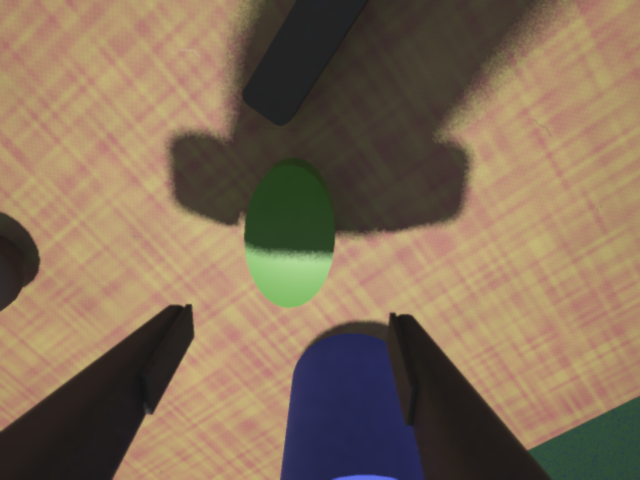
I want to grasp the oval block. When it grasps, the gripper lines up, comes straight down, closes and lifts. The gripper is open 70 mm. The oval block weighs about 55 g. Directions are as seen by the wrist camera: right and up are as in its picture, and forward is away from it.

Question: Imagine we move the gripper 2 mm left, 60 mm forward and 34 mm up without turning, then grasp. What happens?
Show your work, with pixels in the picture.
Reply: Open fingertips: (226, 230) and (364, 236)
Their height above the table: 18 mm
Way in: clear.
The fingers overlap it by 4 mm from their tips.
Width at the pads: 45 mm
Once gripped, the pads press on it head-on.
Weight: about 55 g
Center of mass: (291, 233), 3 mm horizontally from the middle of where it's gripped
The pads can hold that.
Answer: It's held firmly, and lifts cleanly.

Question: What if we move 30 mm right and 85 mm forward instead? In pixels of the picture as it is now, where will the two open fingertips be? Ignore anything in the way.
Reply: (291, 290) and (414, 296)

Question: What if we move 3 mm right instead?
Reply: (202, 320) and (396, 328)
